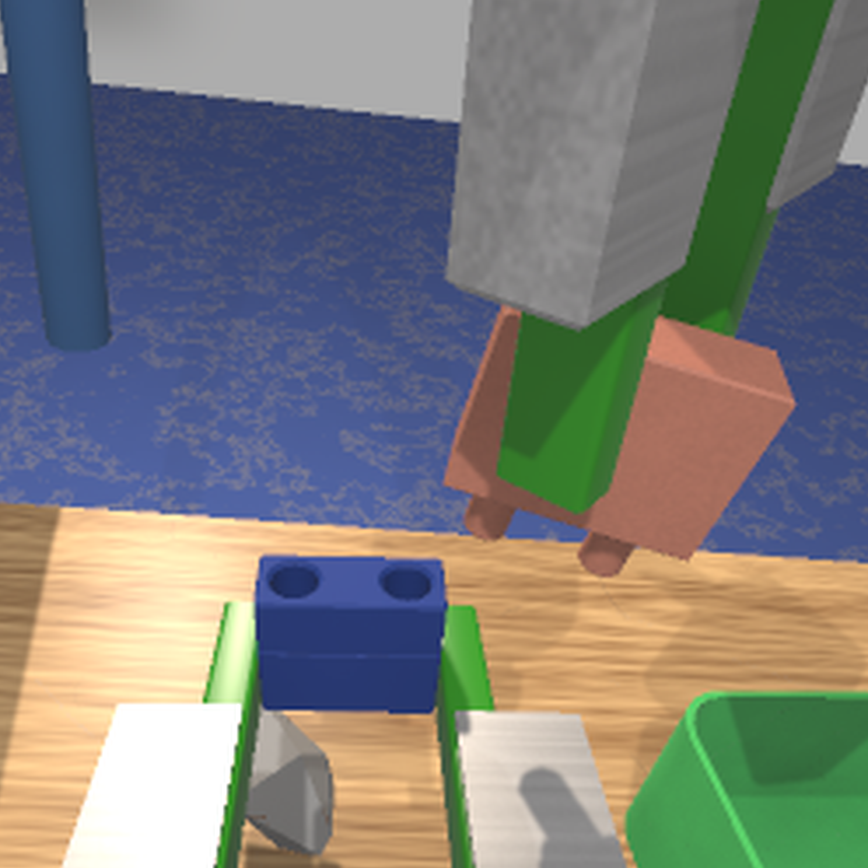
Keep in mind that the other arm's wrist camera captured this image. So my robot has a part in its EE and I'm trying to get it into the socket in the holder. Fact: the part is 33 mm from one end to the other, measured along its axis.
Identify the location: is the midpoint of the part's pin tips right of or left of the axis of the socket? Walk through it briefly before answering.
Leading end at (539, 546), socket at (350, 579)
Gap along the axis ≈ 7.4 mm
Pushed straight in, it lands at (531, 585)
Its miss has a component of 180.1 px right
Scale that way ≈ 6.97 px/mm
Offset = 180.1 / 6.97 = 25.8 mm
Final answer: right
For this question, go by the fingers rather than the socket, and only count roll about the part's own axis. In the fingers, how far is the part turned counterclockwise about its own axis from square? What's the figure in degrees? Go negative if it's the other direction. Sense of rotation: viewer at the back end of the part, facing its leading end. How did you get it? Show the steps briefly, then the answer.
Across its leading end, its midline runs from (462, 521) to (618, 570)
Square in the fingers, that would run from (476, 502) to (608, 593)
So it's rolled about 29° counterclockwise
Final answer: 29
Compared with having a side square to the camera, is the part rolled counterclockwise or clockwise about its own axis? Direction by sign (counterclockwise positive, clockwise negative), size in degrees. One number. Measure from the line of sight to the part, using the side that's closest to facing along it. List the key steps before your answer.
Across its leading end, its midline runs from (462, 521) to (618, 570)
Square to the camera, that would run from (466, 511) to (616, 582)
So it's rolled about 13° counterclockwise
Final answer: 13
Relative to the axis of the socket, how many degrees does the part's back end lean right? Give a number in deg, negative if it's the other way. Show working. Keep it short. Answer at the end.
Leading end at (539, 546)
10 mm back along its center line: (568, 490)
If it were straight, that would be at (552, 487)
The difference has a component of 15.6 px right
At about 7.89 px/mm, that's 15.6 / 7.89 = 2.0 mm
Its back end leans asin(2.0 / 10) = 12° that way, so its leading end points left
Final answer: 12
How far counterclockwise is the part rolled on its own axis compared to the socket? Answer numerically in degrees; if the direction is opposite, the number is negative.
-12
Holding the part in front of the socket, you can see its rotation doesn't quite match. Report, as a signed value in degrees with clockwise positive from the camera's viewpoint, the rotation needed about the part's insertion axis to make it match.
-12 degrees
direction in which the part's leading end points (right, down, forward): [-0.20, 0.71, 0.67]
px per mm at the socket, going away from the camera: 4.7
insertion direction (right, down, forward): [0.00, 0.76, 0.66]
